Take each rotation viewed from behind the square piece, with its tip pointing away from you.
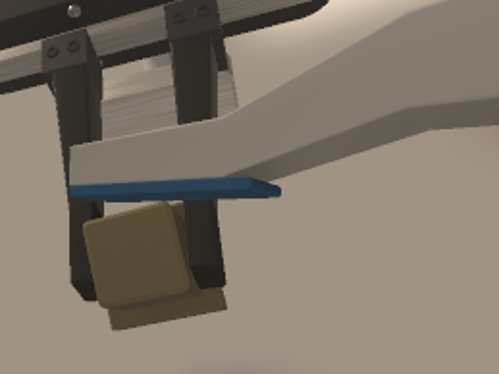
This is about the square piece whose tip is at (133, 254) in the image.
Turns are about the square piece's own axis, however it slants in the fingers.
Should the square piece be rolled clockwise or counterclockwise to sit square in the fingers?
counterclockwise
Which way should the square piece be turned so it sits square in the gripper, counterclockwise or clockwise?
counterclockwise
